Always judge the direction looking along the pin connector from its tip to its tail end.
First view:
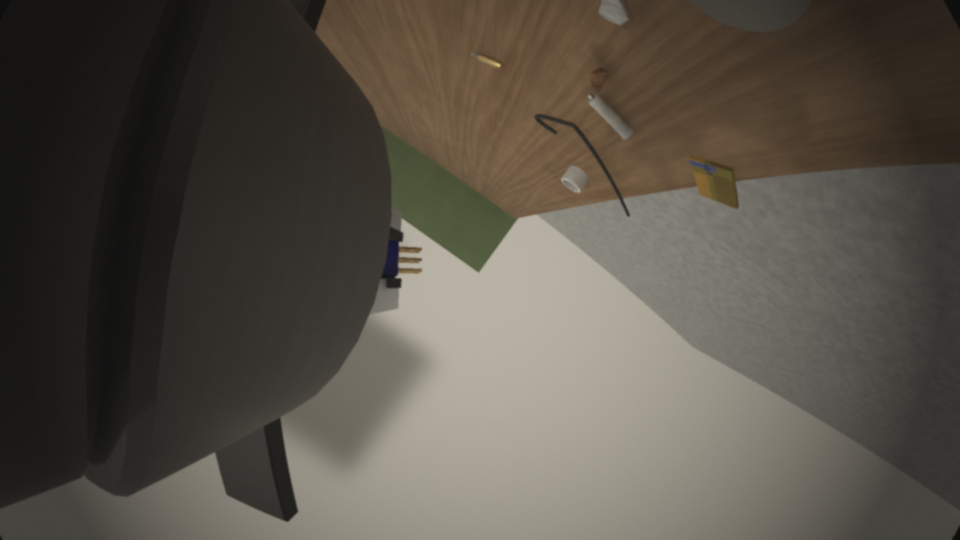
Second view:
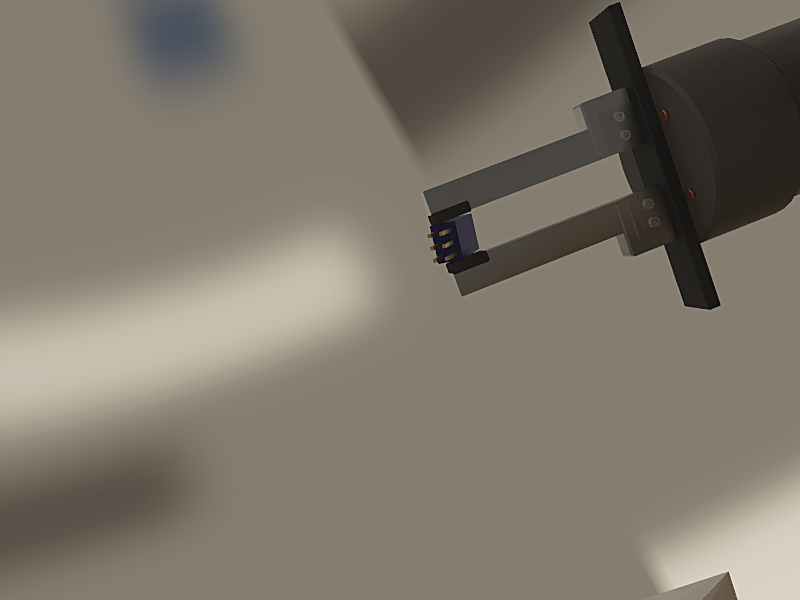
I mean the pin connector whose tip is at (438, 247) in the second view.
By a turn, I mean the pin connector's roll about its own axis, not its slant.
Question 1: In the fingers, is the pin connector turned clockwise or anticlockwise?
Clockwise
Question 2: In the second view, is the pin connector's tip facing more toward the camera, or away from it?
Toward
